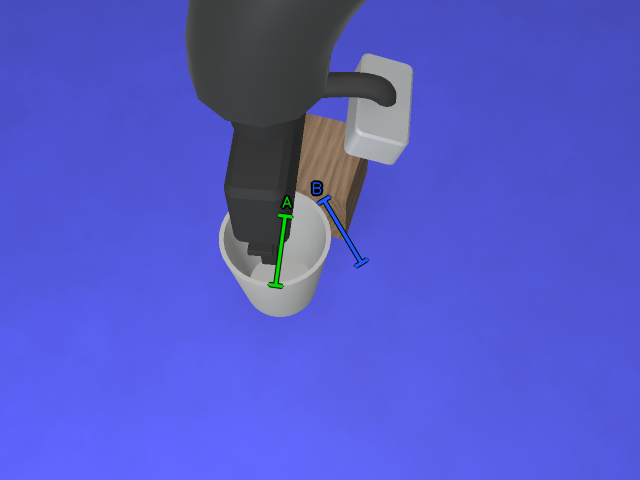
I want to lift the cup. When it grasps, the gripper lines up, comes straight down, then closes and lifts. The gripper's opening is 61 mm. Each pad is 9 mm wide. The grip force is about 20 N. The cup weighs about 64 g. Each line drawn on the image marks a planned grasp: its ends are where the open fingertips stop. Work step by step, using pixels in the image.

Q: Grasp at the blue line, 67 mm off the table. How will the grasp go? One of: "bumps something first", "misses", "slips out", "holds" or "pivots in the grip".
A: Open fingertips: (324, 200) and (361, 262)
Way in: clear.
Between the pads: nothing. They close 5 mm to the side of it.
Answer: misses
